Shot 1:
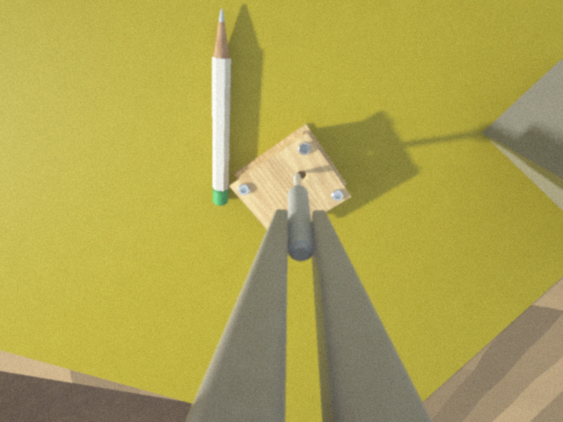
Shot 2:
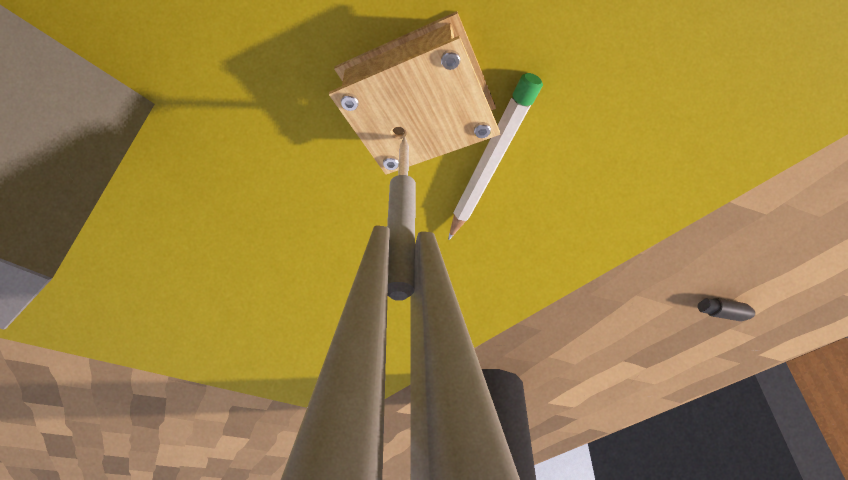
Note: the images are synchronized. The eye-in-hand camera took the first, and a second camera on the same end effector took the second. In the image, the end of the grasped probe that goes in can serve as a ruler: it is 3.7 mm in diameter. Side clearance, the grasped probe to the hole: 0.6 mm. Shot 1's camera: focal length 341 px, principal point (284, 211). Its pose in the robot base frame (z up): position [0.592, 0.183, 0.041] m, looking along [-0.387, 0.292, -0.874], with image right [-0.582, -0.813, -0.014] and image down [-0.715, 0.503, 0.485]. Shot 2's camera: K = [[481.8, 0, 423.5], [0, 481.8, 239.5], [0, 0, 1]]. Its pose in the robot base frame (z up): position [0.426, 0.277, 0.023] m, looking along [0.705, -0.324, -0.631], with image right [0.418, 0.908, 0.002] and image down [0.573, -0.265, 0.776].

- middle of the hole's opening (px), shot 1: (302, 175)
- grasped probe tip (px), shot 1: (297, 172)
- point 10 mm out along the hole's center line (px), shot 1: (302, 183)
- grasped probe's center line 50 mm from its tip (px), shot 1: (299, 220)
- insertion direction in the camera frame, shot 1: [0.01, -0.49, 0.87]
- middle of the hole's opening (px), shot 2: (398, 132)
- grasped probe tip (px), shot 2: (404, 137)
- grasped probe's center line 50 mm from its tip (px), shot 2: (400, 236)
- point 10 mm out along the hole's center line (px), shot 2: (397, 149)
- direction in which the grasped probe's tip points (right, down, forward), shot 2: [0.00, -0.78, 0.63]
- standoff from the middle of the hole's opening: 0.2 mm
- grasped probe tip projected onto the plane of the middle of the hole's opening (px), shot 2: (404, 137)
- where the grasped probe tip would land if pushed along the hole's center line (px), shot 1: (297, 172)
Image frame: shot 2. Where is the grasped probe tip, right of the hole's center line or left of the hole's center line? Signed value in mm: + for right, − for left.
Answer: +2.4
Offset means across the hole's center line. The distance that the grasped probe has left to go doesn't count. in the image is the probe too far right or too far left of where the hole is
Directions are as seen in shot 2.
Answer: too far right
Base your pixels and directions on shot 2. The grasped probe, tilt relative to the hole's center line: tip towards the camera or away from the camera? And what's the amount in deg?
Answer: 0°
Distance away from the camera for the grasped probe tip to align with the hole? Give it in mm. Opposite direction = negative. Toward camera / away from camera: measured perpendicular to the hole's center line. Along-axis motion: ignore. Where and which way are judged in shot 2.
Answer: -1.9
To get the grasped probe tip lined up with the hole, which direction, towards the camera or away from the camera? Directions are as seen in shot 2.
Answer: towards
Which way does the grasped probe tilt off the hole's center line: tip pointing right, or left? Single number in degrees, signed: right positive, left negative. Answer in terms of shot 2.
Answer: 0
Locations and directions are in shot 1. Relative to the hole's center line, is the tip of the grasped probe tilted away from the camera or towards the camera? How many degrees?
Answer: 0°
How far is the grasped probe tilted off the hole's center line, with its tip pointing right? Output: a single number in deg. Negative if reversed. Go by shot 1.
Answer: 0
